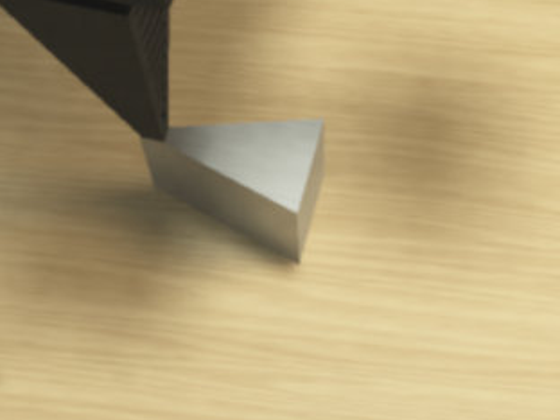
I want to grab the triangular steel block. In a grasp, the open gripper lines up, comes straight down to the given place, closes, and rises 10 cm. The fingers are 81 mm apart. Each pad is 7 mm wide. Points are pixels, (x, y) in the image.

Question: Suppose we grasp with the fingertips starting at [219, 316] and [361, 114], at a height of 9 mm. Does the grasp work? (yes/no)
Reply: yes
